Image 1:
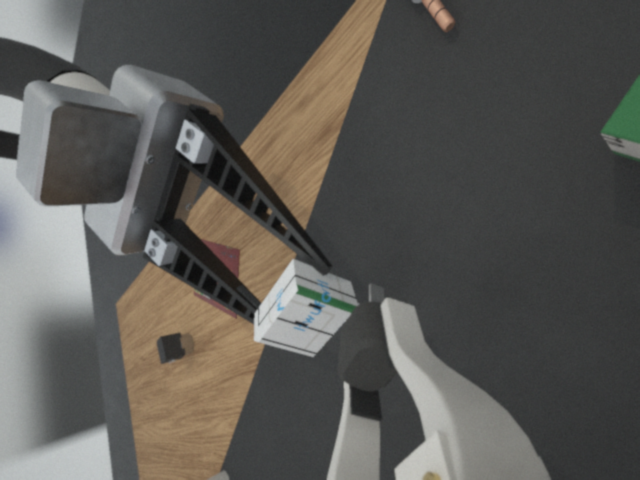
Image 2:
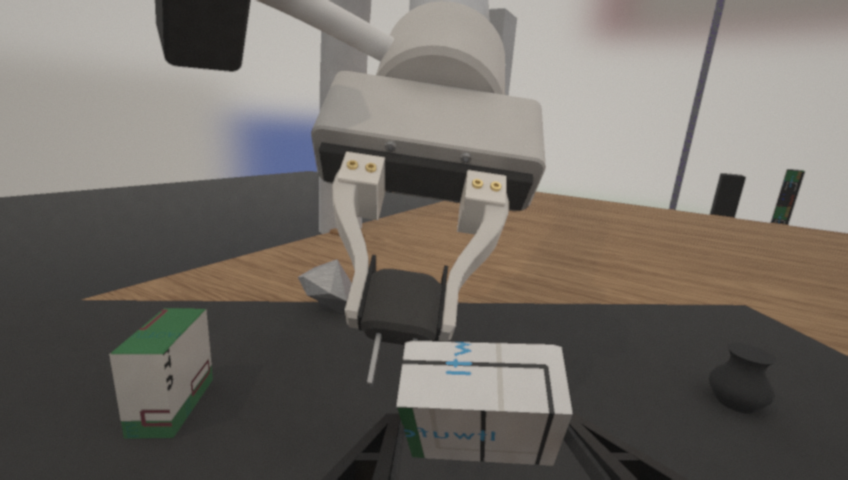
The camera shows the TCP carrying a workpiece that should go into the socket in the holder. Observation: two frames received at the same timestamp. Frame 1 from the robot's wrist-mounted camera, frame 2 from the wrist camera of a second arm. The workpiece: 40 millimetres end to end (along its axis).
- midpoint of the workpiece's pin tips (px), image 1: (370, 296)
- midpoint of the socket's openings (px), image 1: (308, 315)
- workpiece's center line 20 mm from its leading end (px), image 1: (370, 328)
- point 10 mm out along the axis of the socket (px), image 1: (310, 332)
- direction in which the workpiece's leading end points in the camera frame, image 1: [0.12, -0.51, 0.85]
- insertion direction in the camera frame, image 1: [-0.14, -0.57, 0.81]
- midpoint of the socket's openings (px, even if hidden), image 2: (457, 365)
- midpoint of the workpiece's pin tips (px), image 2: (388, 388)
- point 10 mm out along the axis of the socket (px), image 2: (458, 336)
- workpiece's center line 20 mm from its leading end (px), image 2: (398, 330)
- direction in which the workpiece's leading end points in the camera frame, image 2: [-0.12, 0.86, -0.49]
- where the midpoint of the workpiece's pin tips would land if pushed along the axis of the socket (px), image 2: (388, 392)
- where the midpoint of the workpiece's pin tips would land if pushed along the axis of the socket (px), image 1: (369, 294)
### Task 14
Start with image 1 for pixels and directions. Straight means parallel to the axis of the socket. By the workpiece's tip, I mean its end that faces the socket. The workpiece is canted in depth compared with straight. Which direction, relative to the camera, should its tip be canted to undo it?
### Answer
Toward the camera
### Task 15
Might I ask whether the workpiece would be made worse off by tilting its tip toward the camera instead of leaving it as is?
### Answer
No
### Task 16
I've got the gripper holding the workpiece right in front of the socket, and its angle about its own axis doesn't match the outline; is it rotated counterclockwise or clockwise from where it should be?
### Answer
It's rotated 11° counterclockwise from where it should be.
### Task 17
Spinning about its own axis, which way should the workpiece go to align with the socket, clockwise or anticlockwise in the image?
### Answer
It should go clockwise.
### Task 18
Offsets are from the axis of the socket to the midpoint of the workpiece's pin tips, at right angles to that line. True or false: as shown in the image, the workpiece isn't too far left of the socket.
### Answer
True
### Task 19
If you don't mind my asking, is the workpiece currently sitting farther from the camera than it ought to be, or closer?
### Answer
closer
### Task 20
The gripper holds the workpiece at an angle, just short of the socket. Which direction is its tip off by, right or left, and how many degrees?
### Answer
Right, 14 degrees
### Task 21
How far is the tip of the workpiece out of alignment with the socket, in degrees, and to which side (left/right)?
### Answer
14 degrees, right
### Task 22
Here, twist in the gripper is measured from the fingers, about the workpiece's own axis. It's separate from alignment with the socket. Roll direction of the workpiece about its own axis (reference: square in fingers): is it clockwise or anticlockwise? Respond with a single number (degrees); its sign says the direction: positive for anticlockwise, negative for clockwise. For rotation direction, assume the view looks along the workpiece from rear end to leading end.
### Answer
0
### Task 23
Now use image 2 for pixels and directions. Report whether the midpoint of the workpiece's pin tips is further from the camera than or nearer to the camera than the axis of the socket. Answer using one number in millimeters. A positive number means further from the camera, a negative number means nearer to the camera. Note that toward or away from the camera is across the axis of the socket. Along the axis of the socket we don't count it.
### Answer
22
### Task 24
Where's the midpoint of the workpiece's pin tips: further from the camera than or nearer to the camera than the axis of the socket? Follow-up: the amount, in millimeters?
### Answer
22 mm further
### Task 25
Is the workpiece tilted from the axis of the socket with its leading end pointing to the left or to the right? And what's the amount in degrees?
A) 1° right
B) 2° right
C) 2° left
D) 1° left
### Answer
C
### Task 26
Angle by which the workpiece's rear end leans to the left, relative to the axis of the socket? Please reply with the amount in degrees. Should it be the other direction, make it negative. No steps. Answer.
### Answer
-2
